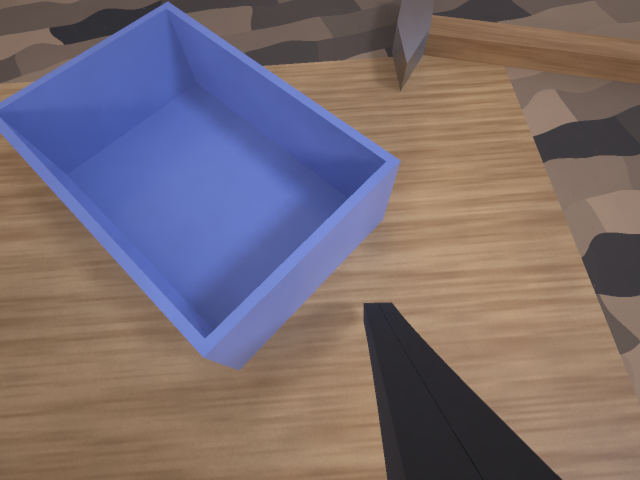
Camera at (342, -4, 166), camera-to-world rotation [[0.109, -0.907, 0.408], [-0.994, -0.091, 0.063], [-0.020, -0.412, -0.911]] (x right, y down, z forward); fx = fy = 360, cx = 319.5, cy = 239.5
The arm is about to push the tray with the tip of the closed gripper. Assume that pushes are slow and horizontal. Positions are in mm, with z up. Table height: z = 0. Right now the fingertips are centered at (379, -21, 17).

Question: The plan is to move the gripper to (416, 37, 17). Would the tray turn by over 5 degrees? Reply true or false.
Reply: false
